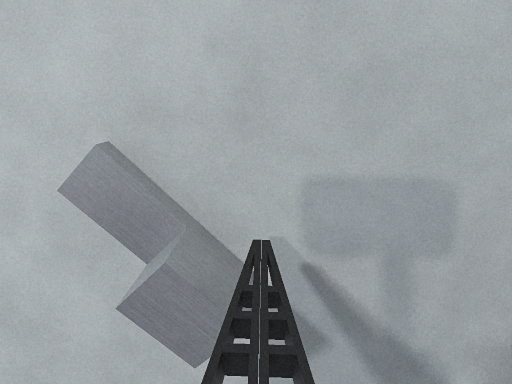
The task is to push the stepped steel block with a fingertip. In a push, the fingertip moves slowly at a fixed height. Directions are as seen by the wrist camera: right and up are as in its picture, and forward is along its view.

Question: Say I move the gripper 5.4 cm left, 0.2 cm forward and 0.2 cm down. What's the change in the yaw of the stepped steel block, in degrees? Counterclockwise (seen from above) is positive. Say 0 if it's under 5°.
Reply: 24

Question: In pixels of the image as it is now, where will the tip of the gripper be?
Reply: [149, 246]

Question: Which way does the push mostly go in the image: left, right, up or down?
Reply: left

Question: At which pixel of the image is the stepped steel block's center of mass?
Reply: [177, 265]

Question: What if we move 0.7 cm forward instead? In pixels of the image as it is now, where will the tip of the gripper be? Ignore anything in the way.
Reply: [261, 241]

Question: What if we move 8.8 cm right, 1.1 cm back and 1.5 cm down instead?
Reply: [464, 282]

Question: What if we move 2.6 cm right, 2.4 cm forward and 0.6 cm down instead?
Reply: [307, 246]

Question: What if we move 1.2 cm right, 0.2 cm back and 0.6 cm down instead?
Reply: [286, 257]

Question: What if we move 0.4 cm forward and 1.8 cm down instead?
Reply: [261, 278]
